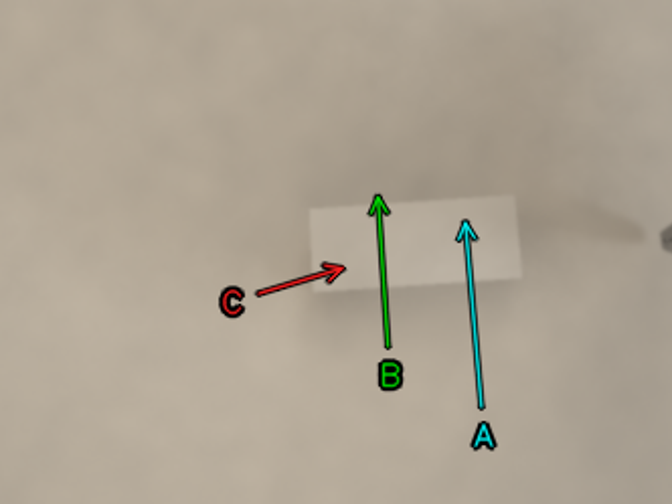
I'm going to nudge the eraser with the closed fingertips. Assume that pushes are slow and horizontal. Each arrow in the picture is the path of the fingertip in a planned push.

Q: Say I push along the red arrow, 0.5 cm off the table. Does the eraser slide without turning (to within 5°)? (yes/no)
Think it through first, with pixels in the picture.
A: The push goes from [258, 293] to [342, 268].
In the picture, it goes mostly right.
The center of mass is at [413, 244].
The push's line passes through the center of mass.
Pushing right, through the center of mass, slides it with almost no turn.
Answer: yes
